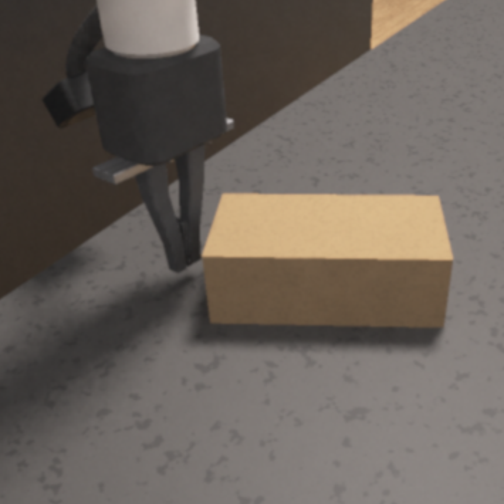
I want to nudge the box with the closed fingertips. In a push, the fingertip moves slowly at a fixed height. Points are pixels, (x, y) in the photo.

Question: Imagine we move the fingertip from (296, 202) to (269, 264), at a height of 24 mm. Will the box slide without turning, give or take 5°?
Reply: No

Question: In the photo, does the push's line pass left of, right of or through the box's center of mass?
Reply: Left of it

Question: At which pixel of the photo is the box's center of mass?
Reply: (328, 257)
